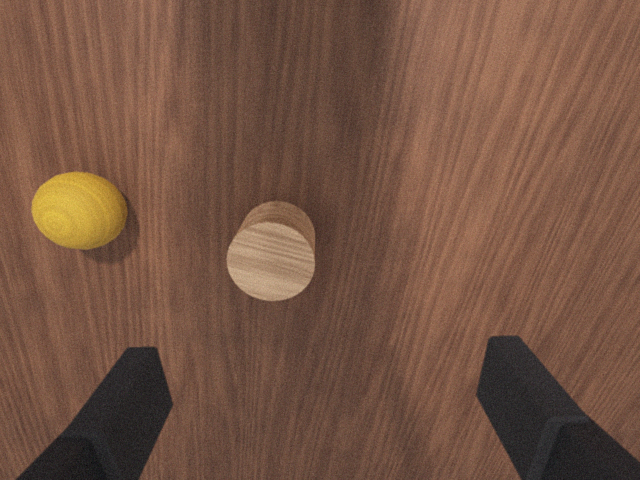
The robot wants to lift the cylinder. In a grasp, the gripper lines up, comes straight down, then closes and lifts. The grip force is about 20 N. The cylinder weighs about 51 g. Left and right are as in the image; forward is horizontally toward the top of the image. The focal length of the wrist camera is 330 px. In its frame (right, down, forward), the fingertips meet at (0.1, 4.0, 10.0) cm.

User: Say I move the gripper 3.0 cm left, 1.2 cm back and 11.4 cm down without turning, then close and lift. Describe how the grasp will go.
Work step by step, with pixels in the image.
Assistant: Open fingertips: (196, 251) and (346, 246)
Their height above the table: 2.3 cm
Way in: clear.
The fingers overlap it by 1.8 cm from their tips.
Width at the pads: 5.1 cm
Once gripped, the pads press on it head-on.
Weight: about 51 g
Center of mass: (274, 248), 0.2 cm horizontally from the middle of where it's gripped
The pads can hold that.
Answer: It's held firmly, and lifts cleanly.

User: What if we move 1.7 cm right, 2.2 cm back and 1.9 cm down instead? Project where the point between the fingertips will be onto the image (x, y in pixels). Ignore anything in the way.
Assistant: (366, 377)

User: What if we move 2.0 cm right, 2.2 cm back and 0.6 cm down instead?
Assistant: (380, 407)

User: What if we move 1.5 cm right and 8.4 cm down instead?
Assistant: (347, 252)

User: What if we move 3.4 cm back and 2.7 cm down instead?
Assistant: (323, 382)

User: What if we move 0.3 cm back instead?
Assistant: (323, 378)

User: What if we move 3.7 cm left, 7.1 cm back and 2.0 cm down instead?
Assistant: (239, 460)
